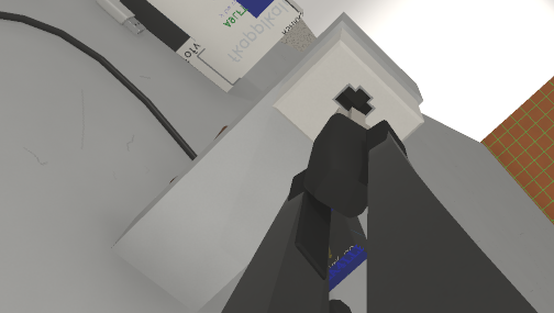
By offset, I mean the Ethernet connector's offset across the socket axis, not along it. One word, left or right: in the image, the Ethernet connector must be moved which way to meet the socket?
right
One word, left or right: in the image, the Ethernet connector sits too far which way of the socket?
left
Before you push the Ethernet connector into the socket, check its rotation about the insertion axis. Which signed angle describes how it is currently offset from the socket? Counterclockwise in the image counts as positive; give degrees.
+12°
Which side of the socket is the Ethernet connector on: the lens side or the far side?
the lens side
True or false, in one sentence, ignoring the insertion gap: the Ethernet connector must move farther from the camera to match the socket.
True, it must move farther from the camera.
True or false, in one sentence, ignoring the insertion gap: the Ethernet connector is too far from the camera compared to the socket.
False, it is not too far from the camera.
